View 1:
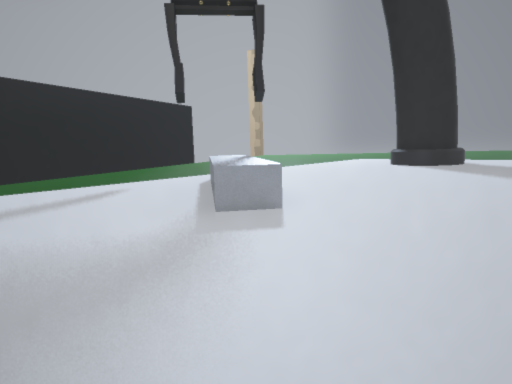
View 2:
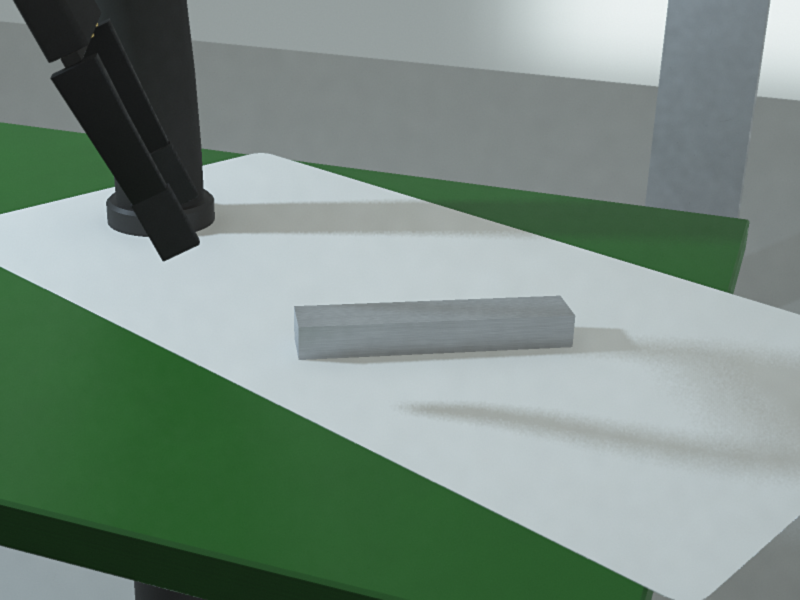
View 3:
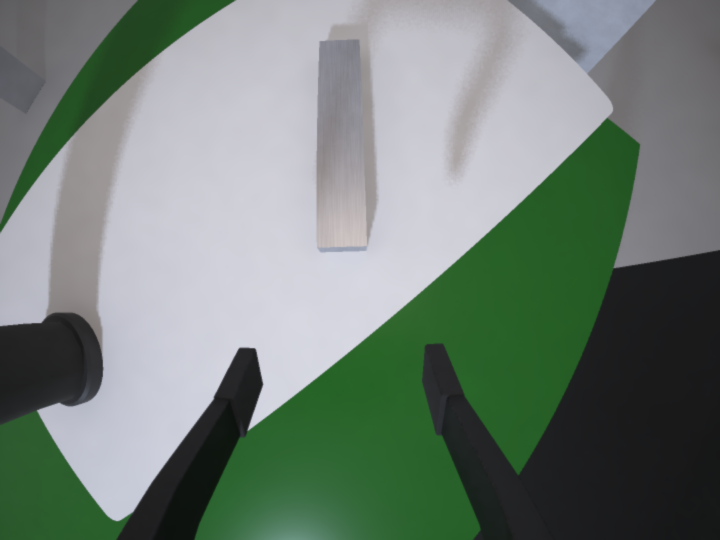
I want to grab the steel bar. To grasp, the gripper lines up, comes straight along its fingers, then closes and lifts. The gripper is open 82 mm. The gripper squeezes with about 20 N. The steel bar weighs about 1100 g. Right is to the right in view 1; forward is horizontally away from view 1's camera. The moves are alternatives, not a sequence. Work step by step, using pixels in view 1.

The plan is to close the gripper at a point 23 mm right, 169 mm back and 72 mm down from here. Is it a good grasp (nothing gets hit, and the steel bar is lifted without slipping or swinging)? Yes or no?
Open fingertips: [176, 171] and [289, 166]
Their height above the table: 16 mm
Way in: clear.
The fingers overlap it by 13 mm from their tips.
Width at the pads: 34 mm
Once gripped, the pads press on it head-on.
Weight: about 1100 g
Center of mass: [234, 174]
The pads can hold that.
Answer: Yes

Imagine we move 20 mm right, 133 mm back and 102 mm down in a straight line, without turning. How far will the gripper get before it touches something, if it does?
Path of the gripper's tip: [220, 97] to [234, 202]
Height above the table: 88 mm to -14 mm
After 137 mm, a finger hits the table at [276, 179].
Answer: About 137 mm
